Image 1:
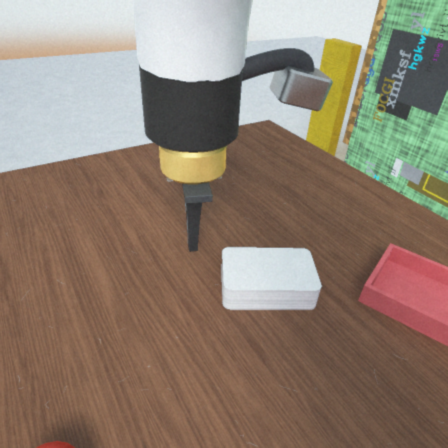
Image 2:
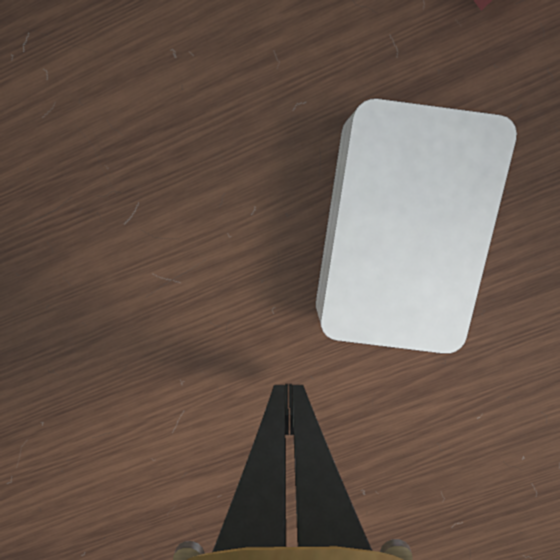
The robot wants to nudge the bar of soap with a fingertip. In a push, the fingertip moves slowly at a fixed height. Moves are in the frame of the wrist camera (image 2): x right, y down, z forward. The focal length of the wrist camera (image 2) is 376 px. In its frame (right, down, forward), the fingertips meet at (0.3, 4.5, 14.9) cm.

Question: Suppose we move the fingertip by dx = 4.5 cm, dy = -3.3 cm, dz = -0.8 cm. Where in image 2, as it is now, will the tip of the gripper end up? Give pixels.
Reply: (407, 311)

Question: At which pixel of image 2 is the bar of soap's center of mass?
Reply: (402, 232)

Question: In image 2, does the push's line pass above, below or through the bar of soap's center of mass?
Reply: Below it

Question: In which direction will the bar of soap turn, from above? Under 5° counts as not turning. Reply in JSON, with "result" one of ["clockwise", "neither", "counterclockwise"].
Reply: {"result": "counterclockwise"}
